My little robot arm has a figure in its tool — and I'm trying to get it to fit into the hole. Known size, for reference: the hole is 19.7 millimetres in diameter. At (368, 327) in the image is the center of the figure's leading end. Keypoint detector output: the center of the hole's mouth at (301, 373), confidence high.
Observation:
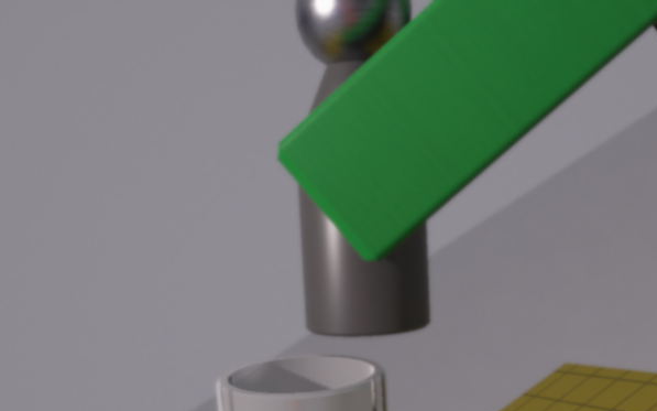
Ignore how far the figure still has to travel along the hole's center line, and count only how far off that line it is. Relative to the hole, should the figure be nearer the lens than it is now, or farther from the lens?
Nearer

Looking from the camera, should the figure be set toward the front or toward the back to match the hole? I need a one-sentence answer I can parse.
It should be set toward the front.

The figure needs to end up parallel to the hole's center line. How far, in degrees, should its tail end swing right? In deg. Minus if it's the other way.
-1

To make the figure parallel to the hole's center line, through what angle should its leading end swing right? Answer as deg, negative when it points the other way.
1

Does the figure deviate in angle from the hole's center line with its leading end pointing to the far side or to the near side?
Near side

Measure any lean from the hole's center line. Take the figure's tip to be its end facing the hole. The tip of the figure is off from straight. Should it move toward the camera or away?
away

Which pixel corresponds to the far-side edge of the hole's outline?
(302, 357)

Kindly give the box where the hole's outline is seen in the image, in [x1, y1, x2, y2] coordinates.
[228, 356, 374, 393]

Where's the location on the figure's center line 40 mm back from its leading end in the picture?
(355, 52)

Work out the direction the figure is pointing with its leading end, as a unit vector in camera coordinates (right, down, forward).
[0.05, 0.99, 0.16]

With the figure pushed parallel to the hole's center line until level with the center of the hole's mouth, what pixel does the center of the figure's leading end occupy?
(369, 343)

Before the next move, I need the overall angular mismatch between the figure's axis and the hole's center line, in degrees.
3 degrees
